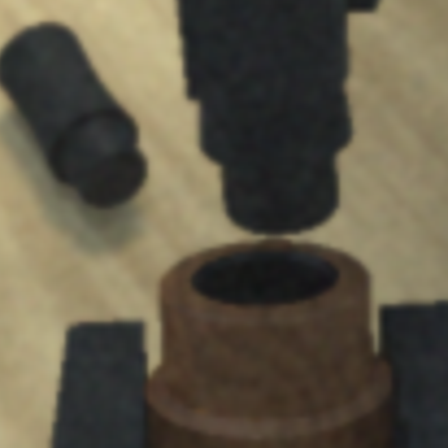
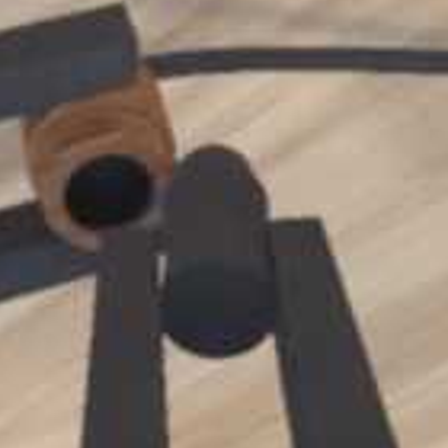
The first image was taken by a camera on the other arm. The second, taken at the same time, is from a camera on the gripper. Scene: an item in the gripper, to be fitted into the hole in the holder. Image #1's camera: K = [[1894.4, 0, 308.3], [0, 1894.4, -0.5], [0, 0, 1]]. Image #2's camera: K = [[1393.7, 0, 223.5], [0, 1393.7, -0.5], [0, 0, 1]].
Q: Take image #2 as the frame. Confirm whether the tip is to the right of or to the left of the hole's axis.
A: Right
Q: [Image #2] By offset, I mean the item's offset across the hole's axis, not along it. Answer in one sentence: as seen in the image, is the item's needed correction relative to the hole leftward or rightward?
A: Its needed correction is leftward.
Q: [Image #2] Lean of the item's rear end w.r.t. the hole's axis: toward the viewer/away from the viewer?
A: Toward
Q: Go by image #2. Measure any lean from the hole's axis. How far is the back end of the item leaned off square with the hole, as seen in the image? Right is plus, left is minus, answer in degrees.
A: -9°
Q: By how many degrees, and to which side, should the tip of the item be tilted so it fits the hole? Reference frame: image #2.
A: 9° to the left
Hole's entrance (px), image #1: x=264, y=277
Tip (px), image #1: x=282, y=207
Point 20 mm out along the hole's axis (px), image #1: x=255, y=39
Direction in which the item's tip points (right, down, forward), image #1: [0.07, 0.92, 0.39]
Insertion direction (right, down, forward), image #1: [0.03, 0.97, 0.24]
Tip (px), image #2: x=214, y=177
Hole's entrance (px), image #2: x=109, y=194
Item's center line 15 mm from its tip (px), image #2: x=215, y=242
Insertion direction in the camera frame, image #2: [-0.19, -0.41, 0.89]
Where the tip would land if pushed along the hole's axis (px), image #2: x=212, y=173
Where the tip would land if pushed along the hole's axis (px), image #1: x=282, y=217
